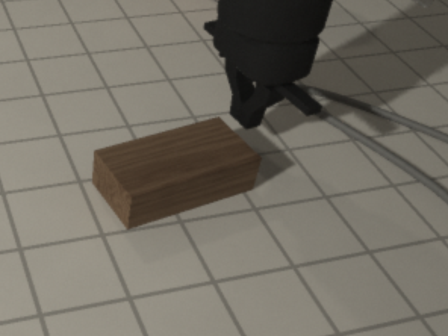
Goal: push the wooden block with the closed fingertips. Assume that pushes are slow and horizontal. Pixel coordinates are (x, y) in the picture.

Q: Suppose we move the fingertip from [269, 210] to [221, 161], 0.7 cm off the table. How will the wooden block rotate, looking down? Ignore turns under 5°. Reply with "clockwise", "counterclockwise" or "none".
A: counterclockwise
